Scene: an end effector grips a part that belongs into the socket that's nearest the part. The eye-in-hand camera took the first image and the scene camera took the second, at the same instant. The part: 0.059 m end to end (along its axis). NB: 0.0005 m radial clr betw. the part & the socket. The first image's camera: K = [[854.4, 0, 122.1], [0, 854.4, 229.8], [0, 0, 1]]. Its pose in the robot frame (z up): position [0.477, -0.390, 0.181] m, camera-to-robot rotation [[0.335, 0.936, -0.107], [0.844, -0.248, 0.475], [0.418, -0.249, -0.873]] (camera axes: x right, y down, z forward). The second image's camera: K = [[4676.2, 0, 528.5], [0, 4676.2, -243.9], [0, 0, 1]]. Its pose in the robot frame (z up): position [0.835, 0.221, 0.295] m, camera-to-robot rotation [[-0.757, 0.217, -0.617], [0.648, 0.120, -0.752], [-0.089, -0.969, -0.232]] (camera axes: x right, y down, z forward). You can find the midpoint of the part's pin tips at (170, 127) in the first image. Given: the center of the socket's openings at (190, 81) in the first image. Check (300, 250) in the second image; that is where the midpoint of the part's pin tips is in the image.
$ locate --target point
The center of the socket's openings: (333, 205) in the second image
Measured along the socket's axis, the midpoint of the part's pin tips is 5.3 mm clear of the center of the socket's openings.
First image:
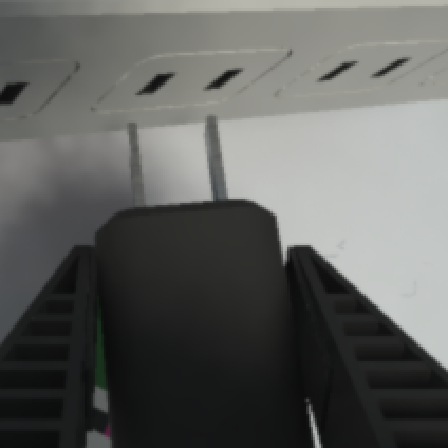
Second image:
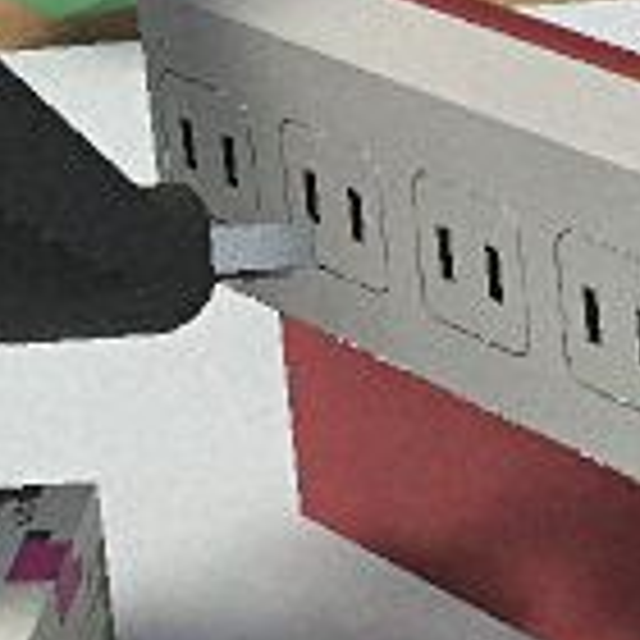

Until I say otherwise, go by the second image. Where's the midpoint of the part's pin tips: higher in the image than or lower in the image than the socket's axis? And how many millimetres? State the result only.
Lower, 4.9 mm

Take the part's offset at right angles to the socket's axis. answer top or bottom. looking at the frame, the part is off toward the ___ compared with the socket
bottom

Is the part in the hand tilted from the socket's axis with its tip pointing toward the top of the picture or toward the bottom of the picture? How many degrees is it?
Down, 12°

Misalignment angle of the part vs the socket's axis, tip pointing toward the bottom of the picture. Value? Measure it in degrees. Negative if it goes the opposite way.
12

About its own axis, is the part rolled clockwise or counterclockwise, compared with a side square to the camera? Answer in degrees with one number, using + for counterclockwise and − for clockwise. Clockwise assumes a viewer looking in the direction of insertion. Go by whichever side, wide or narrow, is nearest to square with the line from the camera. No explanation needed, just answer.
8

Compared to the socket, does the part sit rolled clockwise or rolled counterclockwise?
Counterclockwise

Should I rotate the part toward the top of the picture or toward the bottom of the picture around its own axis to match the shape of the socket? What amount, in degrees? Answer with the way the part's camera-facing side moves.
Down, 25°

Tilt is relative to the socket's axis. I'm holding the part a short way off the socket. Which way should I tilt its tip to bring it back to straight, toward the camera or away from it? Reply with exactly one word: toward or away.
away

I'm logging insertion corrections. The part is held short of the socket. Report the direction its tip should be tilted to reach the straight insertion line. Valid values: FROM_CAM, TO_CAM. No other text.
FROM_CAM

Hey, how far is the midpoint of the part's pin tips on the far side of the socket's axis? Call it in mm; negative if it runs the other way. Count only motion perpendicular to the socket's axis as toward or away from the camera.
3.9

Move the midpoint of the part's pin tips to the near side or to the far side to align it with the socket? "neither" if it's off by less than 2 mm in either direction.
Near side

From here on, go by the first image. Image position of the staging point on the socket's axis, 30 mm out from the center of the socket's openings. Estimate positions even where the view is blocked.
(238, 264)

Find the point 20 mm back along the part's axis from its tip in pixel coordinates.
(184, 241)

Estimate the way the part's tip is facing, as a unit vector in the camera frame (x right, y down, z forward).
[-0.09, -0.92, 0.38]

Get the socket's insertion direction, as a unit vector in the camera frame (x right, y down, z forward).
[-0.24, -0.96, 0.16]

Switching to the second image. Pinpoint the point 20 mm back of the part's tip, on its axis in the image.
(170, 259)

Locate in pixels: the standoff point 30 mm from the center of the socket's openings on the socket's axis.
(157, 258)

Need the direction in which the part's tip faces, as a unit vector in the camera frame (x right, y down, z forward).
[0.94, -0.02, 0.35]

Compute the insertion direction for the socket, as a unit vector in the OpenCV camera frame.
[0.83, -0.20, 0.53]

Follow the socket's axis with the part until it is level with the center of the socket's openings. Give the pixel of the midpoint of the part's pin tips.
(331, 241)

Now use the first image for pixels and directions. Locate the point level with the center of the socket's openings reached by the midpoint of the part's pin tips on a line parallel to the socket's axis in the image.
(162, 97)

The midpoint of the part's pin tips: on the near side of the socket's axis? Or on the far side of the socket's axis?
Far side

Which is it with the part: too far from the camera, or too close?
Too far from the camera, 4.0 mm.
